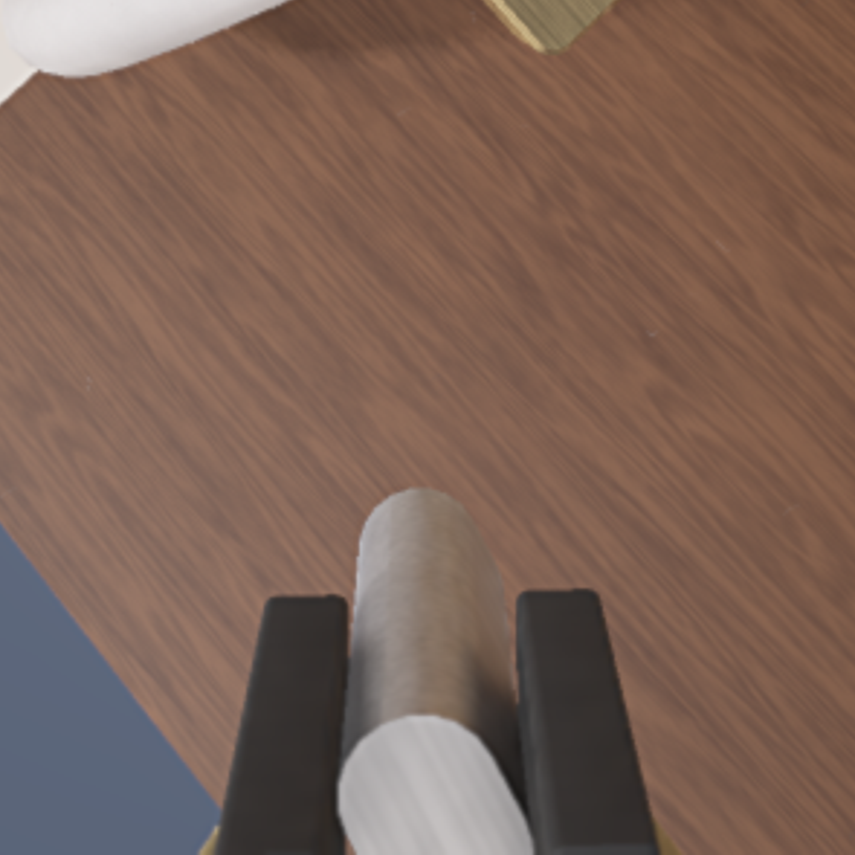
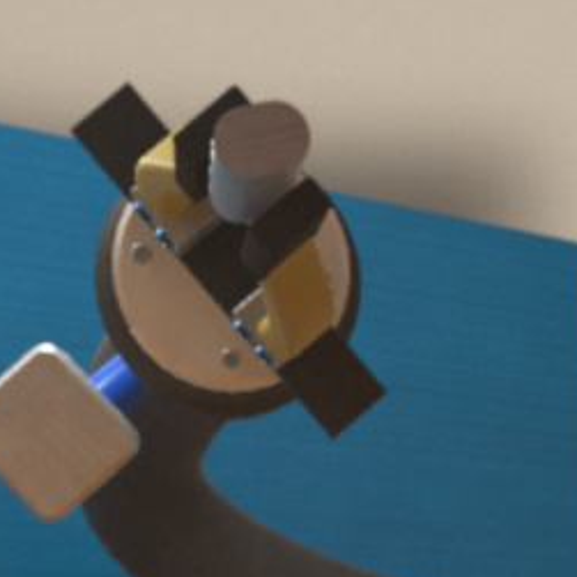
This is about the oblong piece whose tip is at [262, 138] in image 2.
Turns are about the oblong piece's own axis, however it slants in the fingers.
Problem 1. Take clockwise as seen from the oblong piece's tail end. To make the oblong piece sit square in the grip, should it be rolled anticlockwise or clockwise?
clockwise

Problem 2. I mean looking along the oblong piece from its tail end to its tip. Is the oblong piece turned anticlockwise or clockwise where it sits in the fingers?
anticlockwise

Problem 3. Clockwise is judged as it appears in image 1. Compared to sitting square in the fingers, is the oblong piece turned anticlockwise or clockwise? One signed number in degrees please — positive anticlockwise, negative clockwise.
27.1
